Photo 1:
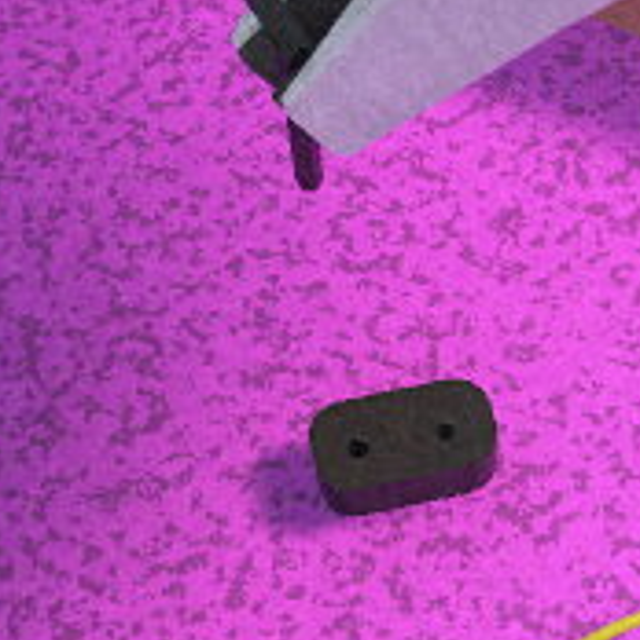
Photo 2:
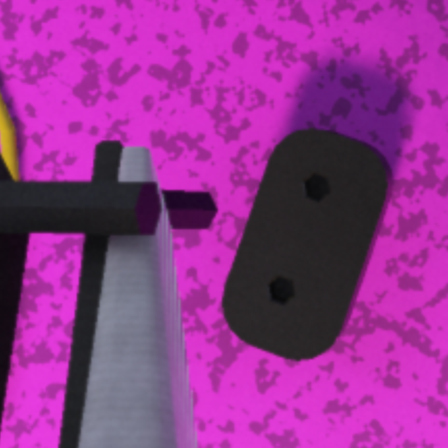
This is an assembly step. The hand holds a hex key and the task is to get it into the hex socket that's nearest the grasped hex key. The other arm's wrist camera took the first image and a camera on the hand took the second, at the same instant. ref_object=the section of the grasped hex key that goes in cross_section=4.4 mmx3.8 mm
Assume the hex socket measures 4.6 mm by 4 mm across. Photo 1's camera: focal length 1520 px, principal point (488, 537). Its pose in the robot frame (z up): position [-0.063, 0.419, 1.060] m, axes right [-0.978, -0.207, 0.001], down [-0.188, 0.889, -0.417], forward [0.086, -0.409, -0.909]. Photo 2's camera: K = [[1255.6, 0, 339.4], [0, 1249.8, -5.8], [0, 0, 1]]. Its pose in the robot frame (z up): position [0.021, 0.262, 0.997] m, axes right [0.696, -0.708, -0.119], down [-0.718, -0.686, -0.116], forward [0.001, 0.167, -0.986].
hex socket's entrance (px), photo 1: (358, 447)
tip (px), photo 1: (309, 181)
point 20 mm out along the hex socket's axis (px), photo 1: (350, 400)
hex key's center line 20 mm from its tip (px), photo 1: (301, 117)
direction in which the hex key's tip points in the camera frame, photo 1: [-0.06, 0.23, 0.97]
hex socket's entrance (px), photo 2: (316, 186)
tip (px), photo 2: (200, 210)
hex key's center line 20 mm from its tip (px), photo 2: (107, 208)
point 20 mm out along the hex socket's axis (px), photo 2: (298, 191)
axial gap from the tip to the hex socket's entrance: 89.2 mm
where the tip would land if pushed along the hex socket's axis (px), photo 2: (317, 182)
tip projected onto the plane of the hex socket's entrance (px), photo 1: (354, 448)
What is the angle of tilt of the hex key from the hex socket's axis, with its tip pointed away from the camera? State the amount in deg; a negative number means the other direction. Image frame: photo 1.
12
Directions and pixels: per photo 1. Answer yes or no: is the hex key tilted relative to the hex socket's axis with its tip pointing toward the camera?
no
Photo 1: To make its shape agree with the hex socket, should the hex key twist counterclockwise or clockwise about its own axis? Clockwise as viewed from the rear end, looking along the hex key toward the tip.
clockwise
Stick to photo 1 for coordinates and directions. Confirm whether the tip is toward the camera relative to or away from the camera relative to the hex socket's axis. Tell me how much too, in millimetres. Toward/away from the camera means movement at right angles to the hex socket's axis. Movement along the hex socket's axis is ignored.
0.0 mm
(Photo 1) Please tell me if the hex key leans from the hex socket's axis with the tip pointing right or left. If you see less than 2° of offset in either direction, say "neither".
neither
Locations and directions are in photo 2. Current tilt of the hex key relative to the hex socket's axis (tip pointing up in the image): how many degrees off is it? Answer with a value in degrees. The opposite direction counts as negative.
-3
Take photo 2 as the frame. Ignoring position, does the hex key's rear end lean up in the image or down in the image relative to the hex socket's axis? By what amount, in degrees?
3° up
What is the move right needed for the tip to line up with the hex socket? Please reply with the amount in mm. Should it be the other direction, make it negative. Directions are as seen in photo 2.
-0.3
